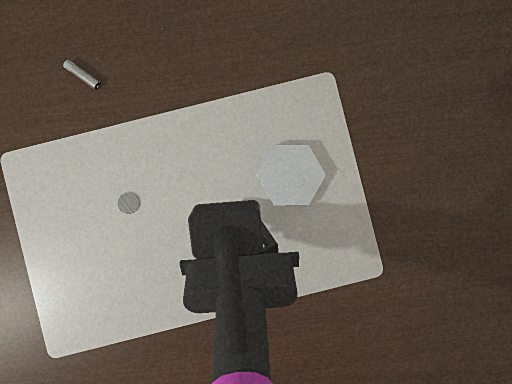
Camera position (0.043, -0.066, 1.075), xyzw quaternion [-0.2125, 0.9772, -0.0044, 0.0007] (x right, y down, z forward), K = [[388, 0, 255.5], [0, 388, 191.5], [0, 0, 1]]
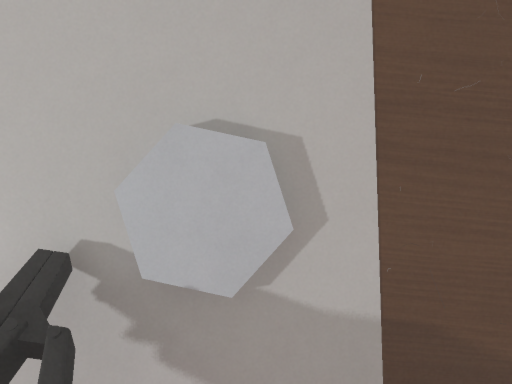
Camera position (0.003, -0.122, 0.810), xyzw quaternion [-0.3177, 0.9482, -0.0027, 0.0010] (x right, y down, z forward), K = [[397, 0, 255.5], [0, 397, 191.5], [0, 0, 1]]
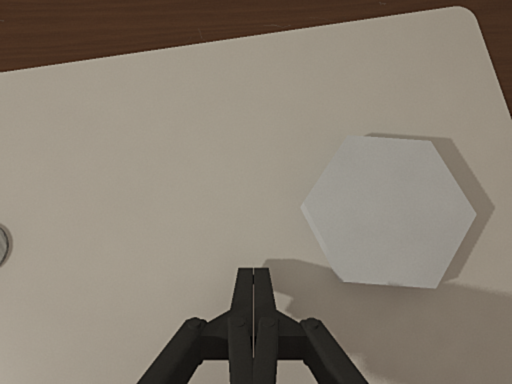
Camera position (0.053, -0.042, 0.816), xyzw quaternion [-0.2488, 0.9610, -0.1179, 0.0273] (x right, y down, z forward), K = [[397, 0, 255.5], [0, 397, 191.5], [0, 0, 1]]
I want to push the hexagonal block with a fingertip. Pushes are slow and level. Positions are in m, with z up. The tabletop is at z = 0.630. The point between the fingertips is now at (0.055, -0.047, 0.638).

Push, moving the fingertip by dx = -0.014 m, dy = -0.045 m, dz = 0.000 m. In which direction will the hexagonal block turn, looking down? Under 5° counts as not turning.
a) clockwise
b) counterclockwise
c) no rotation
a

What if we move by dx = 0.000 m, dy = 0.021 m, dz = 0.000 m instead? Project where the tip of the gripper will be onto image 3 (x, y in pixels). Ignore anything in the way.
(229, 321)
